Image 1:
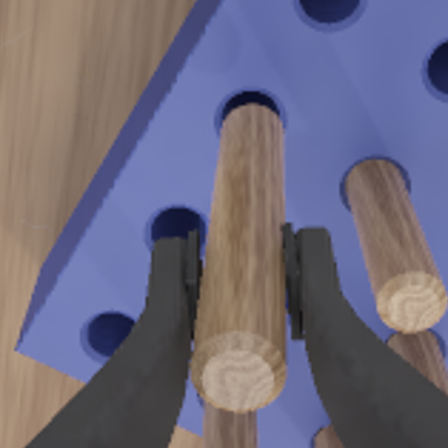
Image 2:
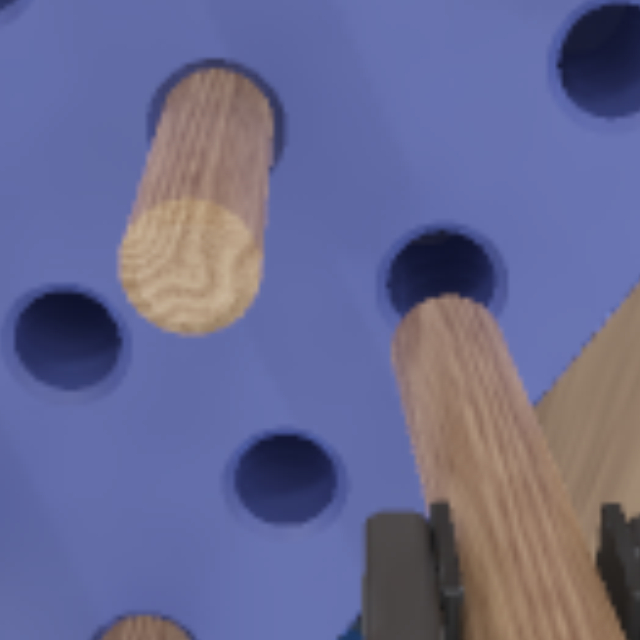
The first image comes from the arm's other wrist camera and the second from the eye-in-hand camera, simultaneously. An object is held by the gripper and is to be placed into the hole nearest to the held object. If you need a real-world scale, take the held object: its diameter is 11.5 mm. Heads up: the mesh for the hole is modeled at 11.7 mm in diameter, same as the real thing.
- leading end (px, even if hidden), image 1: (252, 130)
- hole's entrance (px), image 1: (250, 121)
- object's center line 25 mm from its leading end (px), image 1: (249, 188)
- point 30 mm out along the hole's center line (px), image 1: (255, 187)
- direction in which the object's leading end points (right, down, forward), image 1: [0.05, -0.40, 0.92]
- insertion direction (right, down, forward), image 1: [0.00, -0.40, 0.92]
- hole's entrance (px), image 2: (442, 287)
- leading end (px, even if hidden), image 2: (445, 343)
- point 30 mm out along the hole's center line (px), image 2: (463, 398)
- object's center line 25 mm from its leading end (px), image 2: (478, 447)
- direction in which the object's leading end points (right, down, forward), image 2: [-0.06, -0.46, 0.88]
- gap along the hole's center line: 0.0105 m
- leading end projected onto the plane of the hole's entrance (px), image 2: (438, 308)
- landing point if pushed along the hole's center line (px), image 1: (251, 109)
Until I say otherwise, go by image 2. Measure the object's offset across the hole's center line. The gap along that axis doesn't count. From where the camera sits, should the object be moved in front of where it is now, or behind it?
in front
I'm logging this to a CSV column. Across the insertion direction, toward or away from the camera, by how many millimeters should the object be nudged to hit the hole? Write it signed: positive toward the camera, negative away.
2.3
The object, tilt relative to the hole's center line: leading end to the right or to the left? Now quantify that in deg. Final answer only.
3° left
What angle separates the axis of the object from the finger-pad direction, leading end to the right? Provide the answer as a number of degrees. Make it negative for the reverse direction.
-3
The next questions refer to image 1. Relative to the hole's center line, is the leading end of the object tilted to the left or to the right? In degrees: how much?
3° right
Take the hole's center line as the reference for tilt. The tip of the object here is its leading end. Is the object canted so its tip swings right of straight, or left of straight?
Right
